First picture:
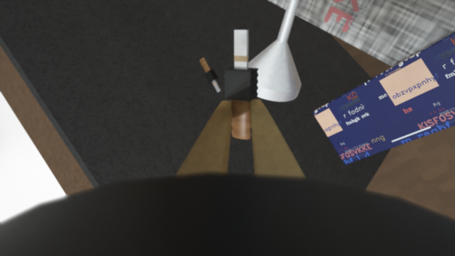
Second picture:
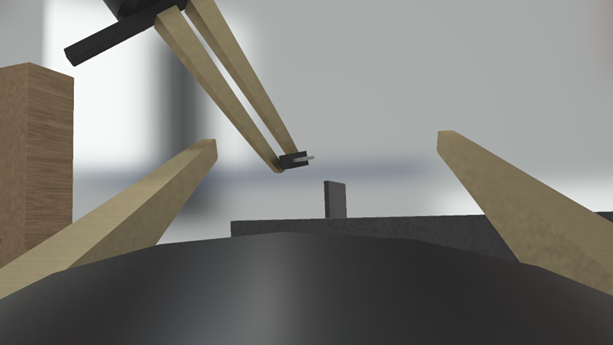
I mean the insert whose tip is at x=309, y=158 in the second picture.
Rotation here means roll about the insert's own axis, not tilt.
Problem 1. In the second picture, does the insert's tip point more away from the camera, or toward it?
Toward

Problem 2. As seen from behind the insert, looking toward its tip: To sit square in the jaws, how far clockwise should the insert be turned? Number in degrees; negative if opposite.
25.0

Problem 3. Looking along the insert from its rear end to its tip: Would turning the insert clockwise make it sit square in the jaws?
Yes
